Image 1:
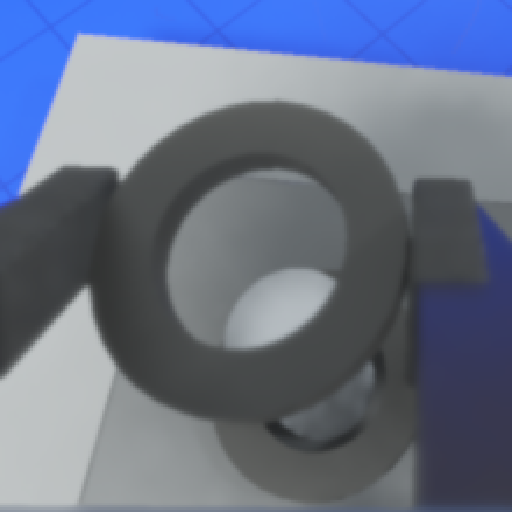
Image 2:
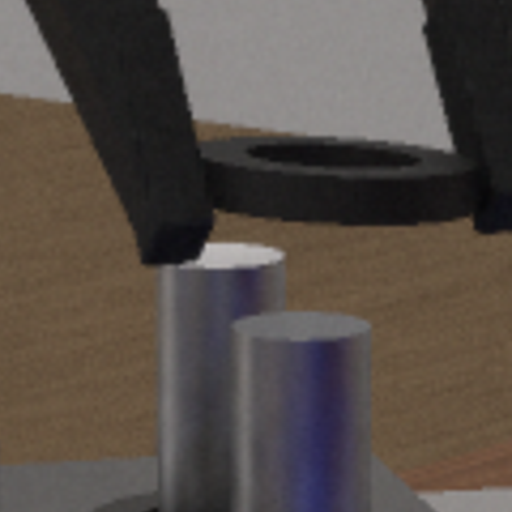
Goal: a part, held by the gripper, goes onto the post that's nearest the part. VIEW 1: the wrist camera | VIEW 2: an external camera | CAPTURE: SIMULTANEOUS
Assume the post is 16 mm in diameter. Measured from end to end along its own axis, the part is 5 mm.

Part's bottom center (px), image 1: [261, 258]
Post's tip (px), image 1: [291, 335]
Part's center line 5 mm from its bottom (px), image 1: [250, 246]
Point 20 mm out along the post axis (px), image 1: [265, 295]
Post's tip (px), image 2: [301, 325]
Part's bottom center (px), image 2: [330, 203]
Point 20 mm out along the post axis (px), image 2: [300, 154]
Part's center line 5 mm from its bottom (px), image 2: [332, 160]
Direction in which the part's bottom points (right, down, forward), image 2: [-0.05, 1.00, 0.03]
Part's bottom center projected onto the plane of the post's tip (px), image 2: [330, 333]
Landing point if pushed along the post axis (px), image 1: [280, 292]
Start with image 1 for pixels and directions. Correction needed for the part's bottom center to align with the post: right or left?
Right
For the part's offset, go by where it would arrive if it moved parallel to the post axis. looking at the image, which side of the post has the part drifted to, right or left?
left
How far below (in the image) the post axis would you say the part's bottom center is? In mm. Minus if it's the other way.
-5
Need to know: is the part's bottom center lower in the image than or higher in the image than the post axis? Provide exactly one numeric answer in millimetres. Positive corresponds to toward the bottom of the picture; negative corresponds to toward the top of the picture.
-5
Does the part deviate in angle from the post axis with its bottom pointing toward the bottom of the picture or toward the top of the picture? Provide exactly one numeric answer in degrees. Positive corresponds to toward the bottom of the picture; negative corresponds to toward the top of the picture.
-1
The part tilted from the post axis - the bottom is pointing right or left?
Right
